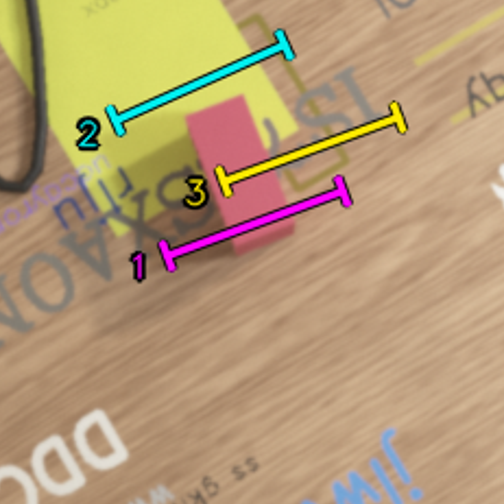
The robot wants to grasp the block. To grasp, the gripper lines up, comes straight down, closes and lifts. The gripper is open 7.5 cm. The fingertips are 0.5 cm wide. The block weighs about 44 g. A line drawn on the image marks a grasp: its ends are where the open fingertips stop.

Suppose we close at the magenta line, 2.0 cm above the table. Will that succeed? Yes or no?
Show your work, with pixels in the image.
Open fingertips: (167, 255) and (342, 191)
Way in: clear.
The fingers overlap it by 1.5 cm from their tips.
Width at the pads: 2.4 cm
Once gripped, the pads press on it head-on.
Weight: about 44 g
Center of mass: (240, 176), 2.0 cm horizontally from the middle of where it's gripped
The pads can hold that.
Answer: Yes
